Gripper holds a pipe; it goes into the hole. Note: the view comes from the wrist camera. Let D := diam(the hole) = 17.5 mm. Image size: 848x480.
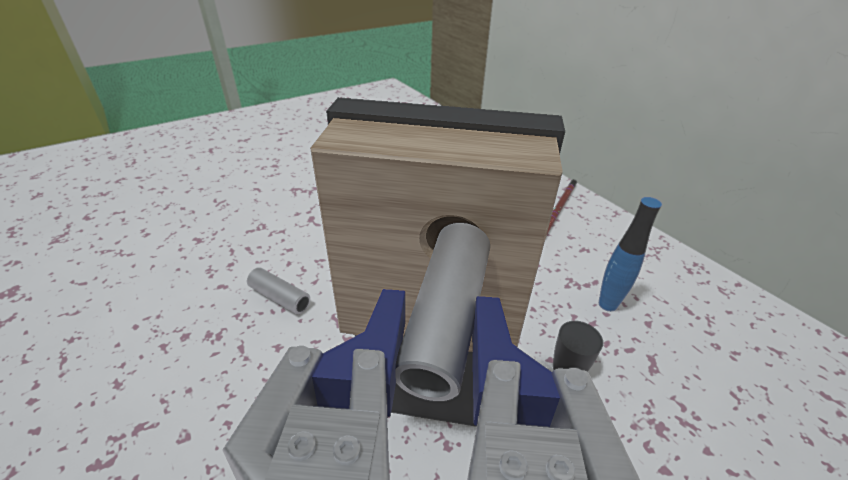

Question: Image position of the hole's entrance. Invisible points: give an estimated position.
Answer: (451, 241)
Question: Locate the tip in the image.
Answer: (463, 243)
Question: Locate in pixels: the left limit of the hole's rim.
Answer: (425, 237)
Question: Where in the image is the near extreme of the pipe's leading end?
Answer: (467, 223)
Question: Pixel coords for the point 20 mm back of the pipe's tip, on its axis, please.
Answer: (450, 290)
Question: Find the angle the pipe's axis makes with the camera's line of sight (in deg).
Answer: 44°
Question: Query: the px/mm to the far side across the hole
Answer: 2.4
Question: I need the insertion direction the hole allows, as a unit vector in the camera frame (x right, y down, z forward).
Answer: [0.16, -0.62, 0.77]
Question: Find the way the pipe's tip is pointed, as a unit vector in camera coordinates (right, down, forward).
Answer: [0.25, -0.66, 0.71]
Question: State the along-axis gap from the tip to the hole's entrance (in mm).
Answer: 1 mm
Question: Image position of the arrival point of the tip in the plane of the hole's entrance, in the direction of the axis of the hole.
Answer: (464, 241)
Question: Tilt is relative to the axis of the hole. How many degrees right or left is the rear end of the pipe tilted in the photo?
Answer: 5° left.
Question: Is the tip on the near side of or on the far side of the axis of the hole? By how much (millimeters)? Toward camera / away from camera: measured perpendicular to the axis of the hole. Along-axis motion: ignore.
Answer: Near side, 1 mm
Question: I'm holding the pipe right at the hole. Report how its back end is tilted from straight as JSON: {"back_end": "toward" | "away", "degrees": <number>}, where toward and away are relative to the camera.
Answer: {"back_end": "away", "degrees": 5}
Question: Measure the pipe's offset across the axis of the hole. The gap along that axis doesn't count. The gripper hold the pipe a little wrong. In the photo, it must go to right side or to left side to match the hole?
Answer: Left side
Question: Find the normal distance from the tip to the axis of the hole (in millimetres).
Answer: 4 mm
